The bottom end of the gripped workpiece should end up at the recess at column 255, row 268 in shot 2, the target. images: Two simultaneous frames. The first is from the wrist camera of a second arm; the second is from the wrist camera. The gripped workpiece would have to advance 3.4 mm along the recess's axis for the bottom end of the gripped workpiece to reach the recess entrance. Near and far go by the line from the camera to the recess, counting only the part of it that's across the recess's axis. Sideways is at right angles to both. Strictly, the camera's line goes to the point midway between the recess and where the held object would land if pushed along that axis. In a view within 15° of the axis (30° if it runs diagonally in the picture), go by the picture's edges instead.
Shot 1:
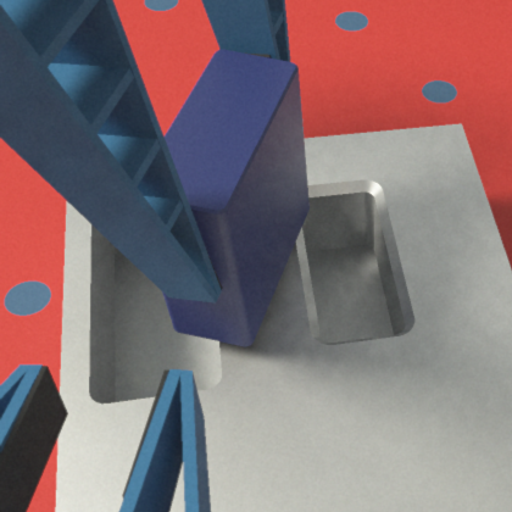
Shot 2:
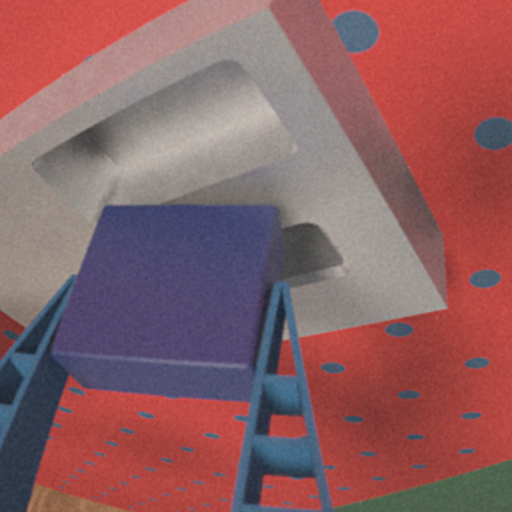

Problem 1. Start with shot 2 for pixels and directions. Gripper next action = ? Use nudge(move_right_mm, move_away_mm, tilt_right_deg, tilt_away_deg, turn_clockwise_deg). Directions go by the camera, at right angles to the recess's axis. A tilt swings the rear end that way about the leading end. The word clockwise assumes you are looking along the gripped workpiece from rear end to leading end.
nudge(16.8, 14.9, 0, 0, -24)
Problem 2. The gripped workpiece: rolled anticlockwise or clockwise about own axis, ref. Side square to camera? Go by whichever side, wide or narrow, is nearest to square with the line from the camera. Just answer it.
Anticlockwise
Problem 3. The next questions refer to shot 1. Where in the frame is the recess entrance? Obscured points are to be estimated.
x=349, y=256
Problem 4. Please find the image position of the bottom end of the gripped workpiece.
x=245, y=265
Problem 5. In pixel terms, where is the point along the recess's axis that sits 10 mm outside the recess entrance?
x=348, y=224
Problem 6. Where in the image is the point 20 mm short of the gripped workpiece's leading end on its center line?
x=233, y=196
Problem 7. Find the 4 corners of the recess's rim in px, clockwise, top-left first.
x=296, y=192, x=372, y=184, x=407, y=327, x=321, y=338
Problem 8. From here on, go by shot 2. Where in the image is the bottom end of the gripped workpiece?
x=193, y=227
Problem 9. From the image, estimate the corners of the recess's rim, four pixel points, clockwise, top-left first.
x=170, y=267, x=312, y=226, x=346, y=270, x=210, y=302
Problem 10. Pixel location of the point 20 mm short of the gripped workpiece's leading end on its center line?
x=174, y=302
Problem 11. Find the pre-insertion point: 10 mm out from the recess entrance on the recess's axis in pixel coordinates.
x=249, y=301
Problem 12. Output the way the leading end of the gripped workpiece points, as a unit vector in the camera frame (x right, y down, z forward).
[0.01, -0.81, 0.58]
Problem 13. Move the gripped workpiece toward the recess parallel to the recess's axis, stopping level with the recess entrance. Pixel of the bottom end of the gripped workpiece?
x=197, y=216
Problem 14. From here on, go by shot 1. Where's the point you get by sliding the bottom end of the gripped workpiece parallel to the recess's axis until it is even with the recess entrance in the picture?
x=247, y=275
